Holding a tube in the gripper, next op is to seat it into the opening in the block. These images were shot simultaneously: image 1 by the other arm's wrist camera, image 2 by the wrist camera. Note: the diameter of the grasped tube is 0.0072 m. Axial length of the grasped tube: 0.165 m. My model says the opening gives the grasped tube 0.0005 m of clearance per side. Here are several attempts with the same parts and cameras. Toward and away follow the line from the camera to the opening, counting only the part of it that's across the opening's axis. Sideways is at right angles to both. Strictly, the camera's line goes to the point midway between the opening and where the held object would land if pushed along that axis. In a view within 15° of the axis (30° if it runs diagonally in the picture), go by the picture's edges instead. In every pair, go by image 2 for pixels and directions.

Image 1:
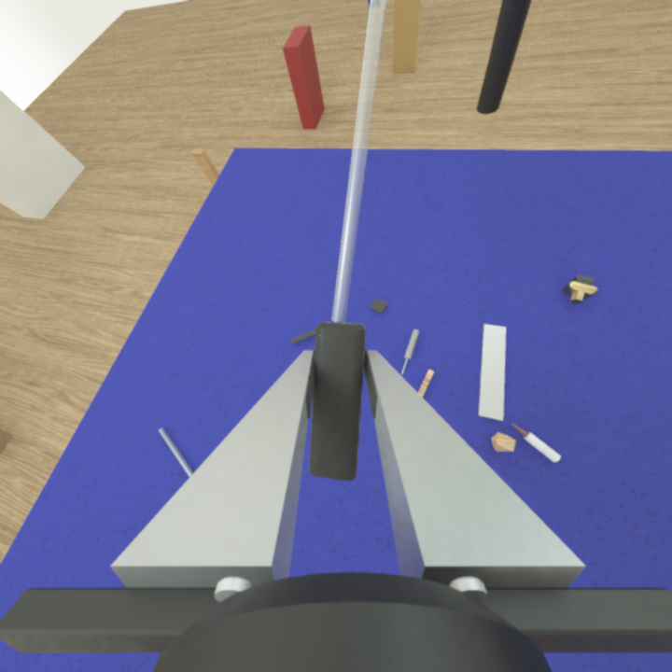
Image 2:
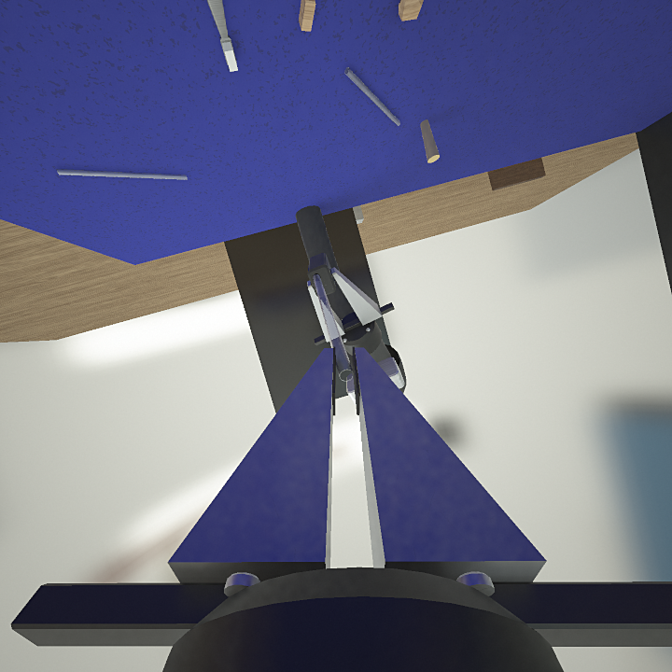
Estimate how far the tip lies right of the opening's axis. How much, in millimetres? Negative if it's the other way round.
-0.1

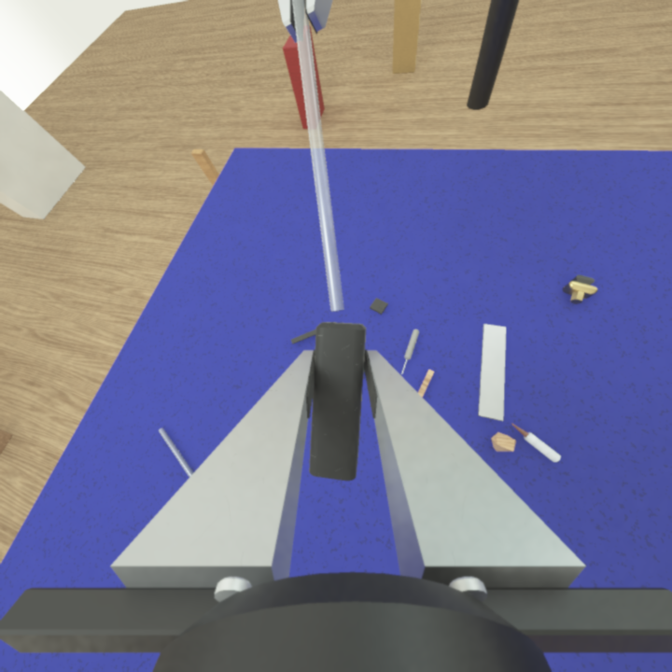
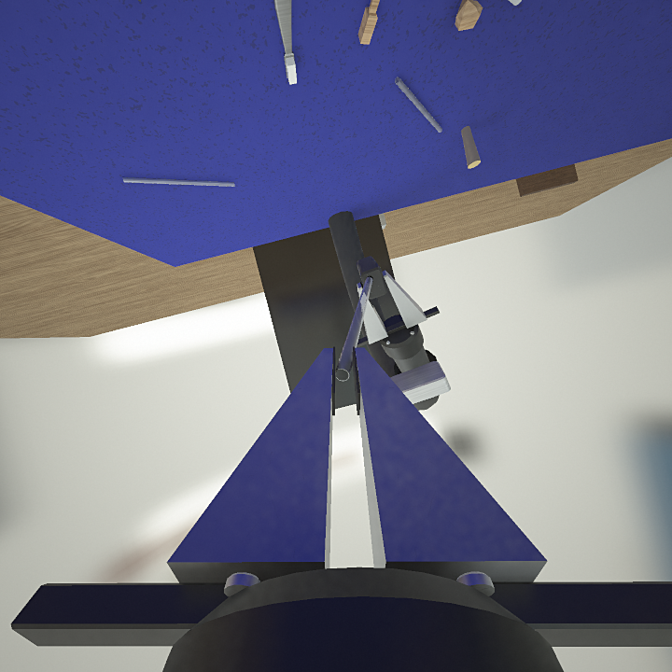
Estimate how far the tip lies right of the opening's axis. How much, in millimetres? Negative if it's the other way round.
-0.8
